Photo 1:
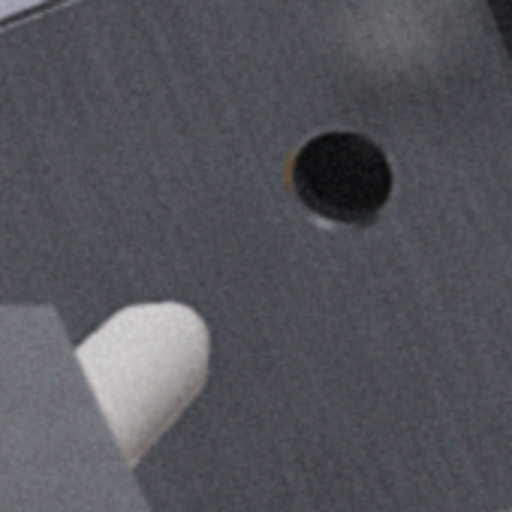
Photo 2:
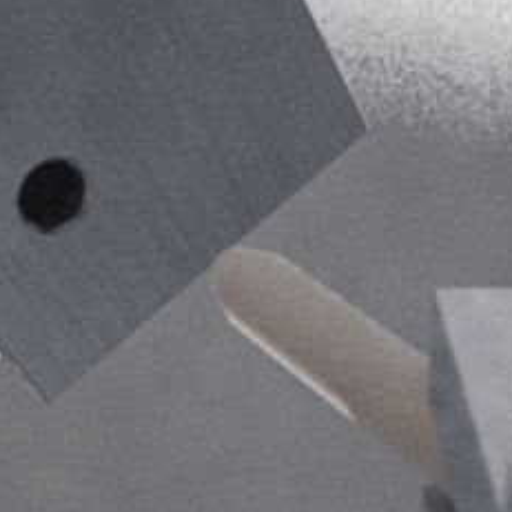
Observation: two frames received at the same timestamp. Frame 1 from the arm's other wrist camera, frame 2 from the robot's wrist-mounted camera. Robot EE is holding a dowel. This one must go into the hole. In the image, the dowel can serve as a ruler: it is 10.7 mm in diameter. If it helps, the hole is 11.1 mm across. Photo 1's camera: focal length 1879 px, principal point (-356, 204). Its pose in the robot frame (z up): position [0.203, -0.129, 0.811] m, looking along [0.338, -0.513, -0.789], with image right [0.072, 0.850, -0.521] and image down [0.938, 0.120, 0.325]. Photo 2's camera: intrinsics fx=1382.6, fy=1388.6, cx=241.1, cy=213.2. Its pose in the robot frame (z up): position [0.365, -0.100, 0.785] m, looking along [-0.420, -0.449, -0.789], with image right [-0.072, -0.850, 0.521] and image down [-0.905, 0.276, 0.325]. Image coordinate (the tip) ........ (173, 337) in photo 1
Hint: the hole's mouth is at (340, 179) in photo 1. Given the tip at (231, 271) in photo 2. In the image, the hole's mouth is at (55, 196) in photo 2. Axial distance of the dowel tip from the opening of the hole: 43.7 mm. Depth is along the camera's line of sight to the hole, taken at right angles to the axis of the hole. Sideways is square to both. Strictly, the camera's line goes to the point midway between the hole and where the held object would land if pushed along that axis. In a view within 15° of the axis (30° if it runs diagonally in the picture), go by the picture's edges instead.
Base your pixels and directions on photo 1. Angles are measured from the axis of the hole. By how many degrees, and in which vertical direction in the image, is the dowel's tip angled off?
3° down
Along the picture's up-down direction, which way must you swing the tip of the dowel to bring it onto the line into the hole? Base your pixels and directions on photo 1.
Upward
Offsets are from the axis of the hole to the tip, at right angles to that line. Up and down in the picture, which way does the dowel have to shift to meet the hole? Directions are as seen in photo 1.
Up
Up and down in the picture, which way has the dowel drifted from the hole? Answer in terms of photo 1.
Down
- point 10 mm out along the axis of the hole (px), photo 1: (319, 207)
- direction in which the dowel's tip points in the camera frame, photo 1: [0.55, -0.26, 0.80]
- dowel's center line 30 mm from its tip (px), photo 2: (372, 376)
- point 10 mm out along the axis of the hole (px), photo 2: (83, 217)
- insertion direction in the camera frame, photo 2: [-0.52, -0.32, 0.79]
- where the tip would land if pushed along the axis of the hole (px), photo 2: (87, 170)
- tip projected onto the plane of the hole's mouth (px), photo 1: (285, 194)
